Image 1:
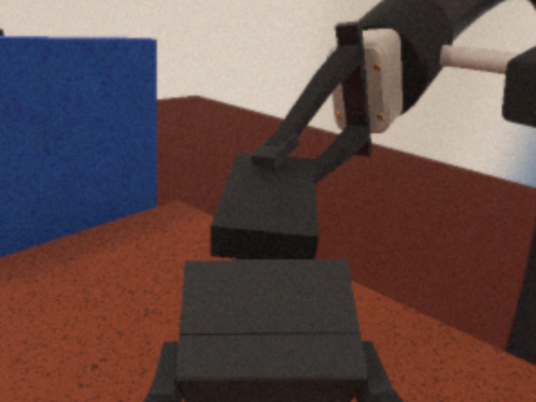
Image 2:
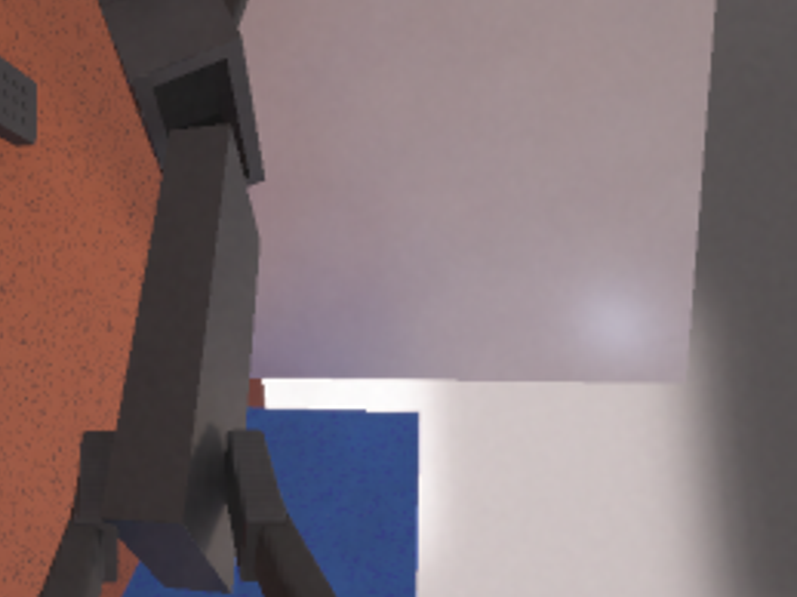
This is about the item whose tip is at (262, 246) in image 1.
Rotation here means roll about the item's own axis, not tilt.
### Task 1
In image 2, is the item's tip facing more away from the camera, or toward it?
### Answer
away
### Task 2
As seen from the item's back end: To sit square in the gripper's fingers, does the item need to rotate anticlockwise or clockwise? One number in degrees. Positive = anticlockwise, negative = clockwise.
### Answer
-17
